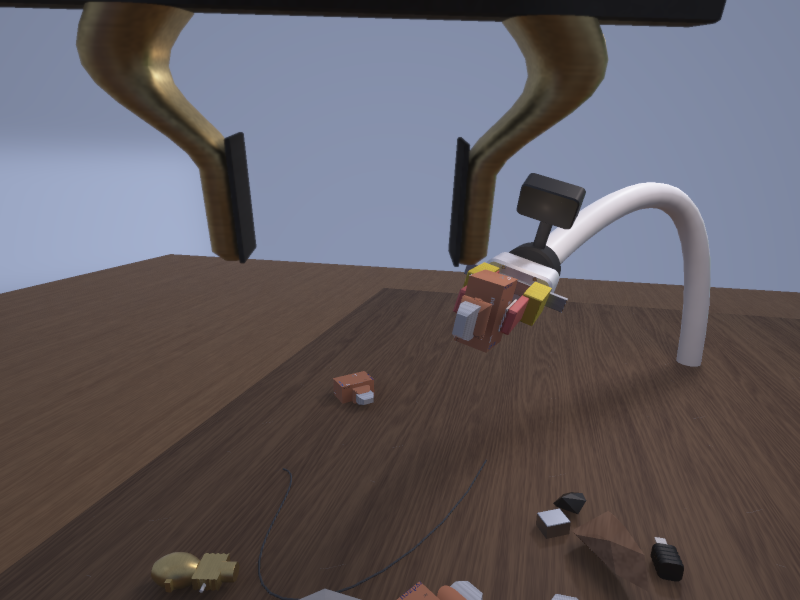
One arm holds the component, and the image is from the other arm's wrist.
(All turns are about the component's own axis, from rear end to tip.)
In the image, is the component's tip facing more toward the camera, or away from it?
toward

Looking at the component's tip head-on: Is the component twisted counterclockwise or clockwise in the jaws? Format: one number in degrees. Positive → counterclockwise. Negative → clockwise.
5.3
